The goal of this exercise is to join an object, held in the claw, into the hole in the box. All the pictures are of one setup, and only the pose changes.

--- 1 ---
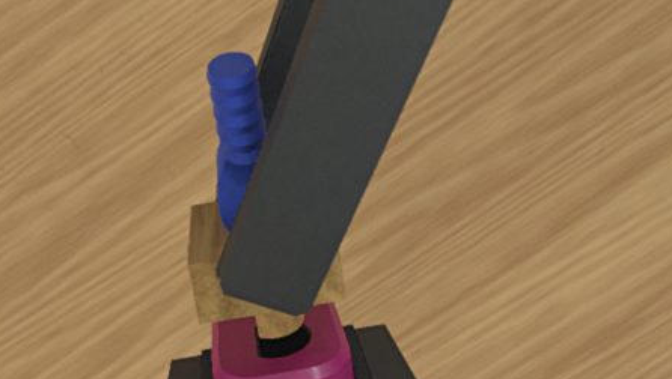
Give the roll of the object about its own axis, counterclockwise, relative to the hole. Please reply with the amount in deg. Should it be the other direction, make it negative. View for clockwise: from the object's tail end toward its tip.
0
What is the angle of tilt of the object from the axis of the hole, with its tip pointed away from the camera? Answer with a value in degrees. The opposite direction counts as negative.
0
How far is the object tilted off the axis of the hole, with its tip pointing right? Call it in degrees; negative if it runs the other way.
0
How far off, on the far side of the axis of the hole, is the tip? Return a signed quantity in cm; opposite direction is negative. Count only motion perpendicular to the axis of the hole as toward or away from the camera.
0.00
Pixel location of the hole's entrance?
(277, 338)

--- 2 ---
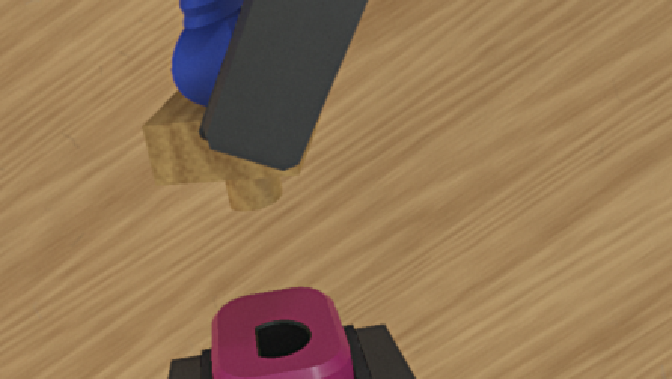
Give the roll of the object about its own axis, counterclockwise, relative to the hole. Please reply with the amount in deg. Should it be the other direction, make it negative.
-17
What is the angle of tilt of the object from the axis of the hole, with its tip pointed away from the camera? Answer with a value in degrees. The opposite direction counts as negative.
+3
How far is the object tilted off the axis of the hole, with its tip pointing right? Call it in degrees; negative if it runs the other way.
+1
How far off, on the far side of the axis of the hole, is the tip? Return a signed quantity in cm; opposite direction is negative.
+0.35
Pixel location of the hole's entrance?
(277, 338)

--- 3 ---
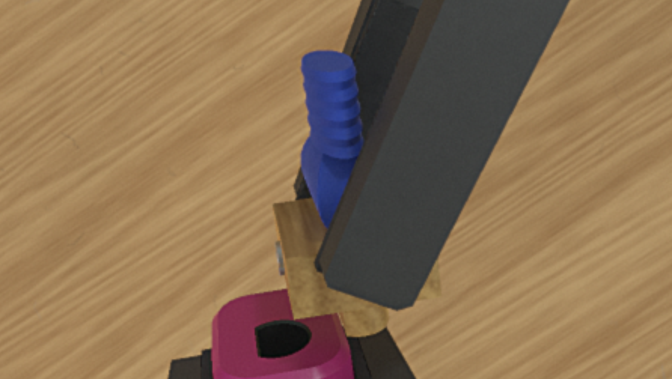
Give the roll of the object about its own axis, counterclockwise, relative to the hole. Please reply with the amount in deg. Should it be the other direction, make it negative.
0
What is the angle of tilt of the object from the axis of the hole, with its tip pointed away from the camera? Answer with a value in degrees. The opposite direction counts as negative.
-2
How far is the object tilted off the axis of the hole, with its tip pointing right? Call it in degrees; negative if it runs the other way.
-1
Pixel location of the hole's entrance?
(277, 338)

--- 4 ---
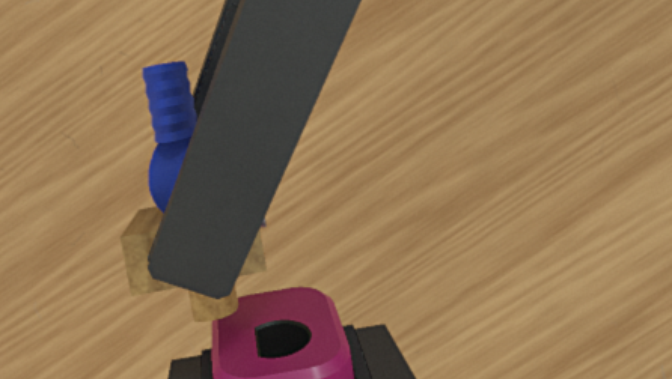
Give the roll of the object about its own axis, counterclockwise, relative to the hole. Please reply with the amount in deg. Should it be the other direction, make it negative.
0
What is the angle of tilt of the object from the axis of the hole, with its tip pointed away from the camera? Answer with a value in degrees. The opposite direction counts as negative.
-11
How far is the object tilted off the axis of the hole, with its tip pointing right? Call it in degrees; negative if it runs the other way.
0
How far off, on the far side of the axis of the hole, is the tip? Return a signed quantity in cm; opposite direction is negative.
+0.80
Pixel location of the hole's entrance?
(277, 338)

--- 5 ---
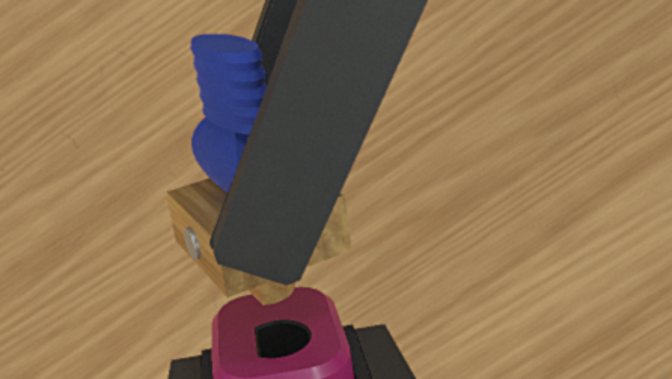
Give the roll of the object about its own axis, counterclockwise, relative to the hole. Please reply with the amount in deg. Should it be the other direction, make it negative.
+21
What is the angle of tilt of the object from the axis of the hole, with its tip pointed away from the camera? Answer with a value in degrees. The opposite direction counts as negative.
+3
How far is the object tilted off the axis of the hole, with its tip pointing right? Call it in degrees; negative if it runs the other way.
0
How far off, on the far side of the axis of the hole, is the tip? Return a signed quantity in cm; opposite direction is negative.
+0.60
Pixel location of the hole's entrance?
(277, 338)

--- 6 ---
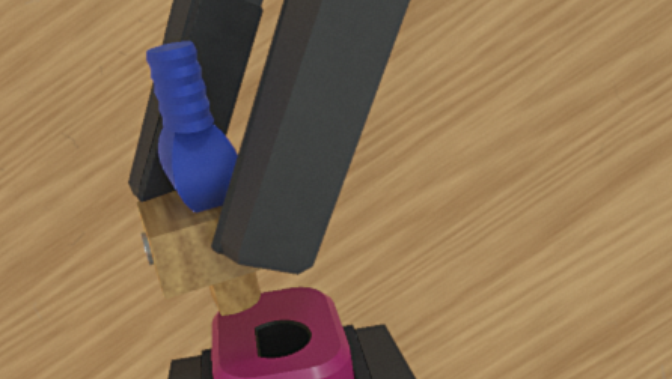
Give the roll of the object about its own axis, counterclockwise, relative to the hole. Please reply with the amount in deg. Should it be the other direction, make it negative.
+11
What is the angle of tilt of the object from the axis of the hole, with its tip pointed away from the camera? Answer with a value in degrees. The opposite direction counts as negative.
-5
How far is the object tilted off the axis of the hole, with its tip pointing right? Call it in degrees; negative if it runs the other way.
+4
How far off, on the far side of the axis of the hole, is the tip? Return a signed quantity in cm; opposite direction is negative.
+0.28
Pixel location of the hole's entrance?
(277, 338)

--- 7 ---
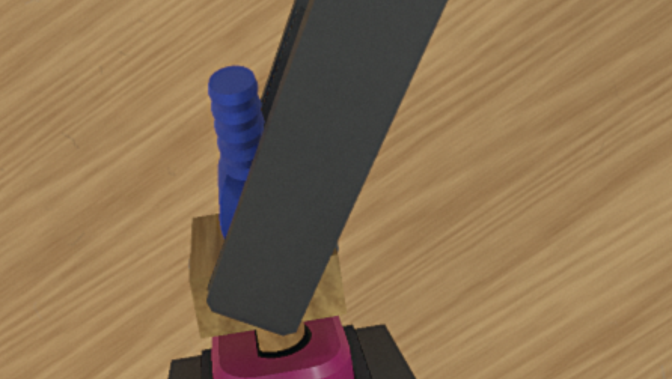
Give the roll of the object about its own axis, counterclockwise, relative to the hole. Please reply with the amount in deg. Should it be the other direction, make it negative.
0
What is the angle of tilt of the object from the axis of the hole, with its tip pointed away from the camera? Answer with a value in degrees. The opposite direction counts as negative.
0
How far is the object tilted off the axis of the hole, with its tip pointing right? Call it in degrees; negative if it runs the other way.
0
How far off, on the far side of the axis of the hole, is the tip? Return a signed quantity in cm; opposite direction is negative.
0.00
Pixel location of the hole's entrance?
(277, 338)
